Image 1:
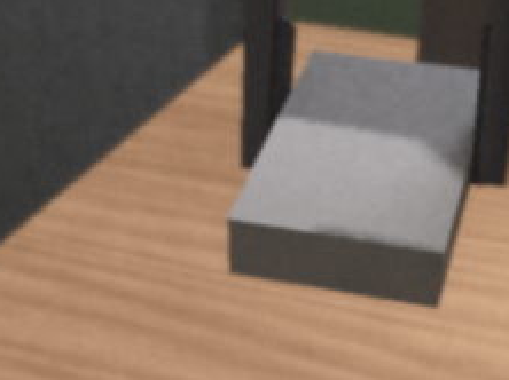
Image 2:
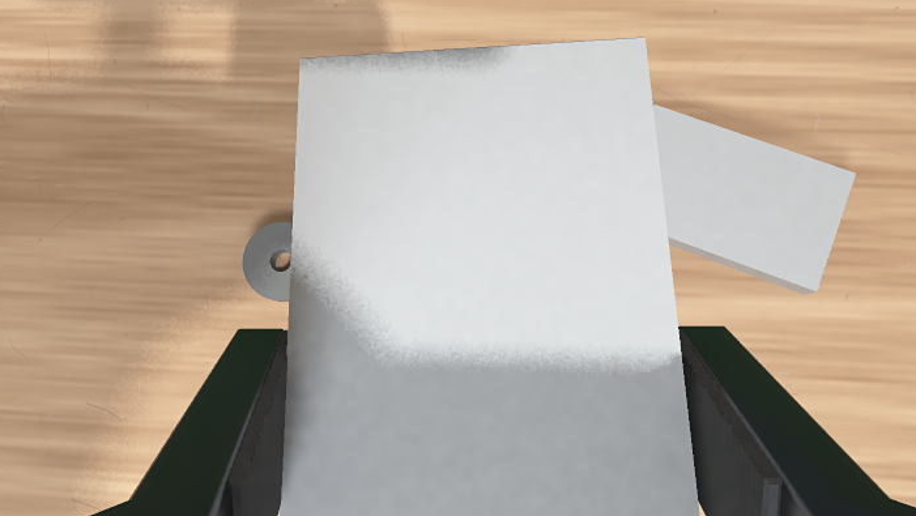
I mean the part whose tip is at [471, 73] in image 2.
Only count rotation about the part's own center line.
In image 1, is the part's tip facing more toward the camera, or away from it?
Toward
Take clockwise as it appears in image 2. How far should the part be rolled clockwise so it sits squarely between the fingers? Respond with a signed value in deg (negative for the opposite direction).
5
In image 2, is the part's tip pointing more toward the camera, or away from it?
Away
